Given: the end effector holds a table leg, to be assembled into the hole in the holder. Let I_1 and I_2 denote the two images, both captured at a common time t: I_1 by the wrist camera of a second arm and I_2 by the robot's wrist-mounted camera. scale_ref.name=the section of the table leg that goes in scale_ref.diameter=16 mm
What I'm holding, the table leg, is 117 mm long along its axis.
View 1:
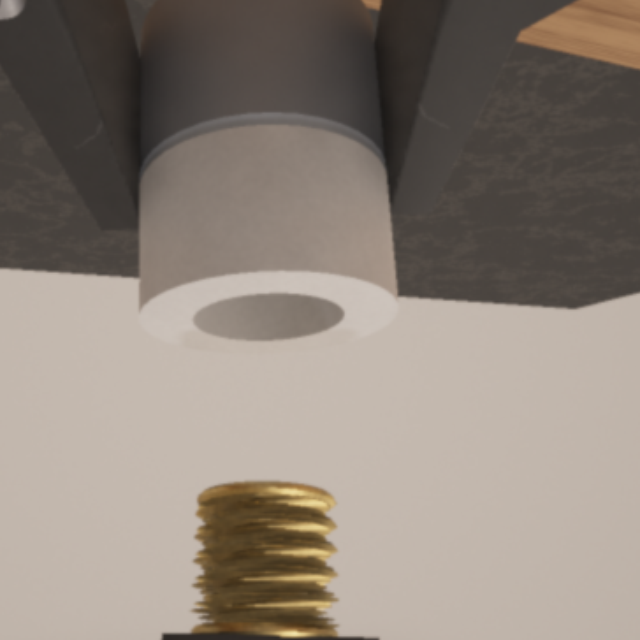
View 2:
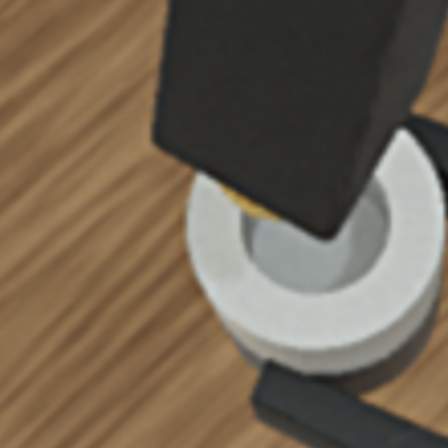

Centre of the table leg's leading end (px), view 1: [265, 496]
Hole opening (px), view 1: [268, 319]
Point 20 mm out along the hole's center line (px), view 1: [276, 495]
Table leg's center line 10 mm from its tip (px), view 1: [264, 589]
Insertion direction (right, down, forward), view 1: [-0.04, -0.96, 0.28]
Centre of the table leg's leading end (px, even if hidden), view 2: [280, 150]
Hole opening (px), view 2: [315, 220]
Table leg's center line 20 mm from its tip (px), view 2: [294, 90]
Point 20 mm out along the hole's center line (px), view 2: [304, 170]
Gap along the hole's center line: 19.7 mm
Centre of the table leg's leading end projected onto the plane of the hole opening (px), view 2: [293, 200]
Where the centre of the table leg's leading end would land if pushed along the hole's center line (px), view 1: [259, 328]
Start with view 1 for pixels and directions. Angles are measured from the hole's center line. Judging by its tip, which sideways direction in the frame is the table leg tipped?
Right
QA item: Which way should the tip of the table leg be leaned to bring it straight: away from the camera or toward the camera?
The tip should be leaned 8° toward the camera.
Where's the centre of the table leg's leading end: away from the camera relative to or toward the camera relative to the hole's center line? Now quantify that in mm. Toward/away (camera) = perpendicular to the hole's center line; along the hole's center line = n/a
3.3 mm away
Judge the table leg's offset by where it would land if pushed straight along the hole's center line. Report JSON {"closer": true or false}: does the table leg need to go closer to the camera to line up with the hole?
{"closer": true}
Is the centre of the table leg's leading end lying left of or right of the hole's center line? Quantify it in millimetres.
1.1 mm left
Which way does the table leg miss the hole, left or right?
left
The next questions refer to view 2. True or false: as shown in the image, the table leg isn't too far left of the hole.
False
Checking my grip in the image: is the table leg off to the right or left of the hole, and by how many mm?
Left, 1.9 mm
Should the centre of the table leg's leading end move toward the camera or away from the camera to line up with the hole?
Toward
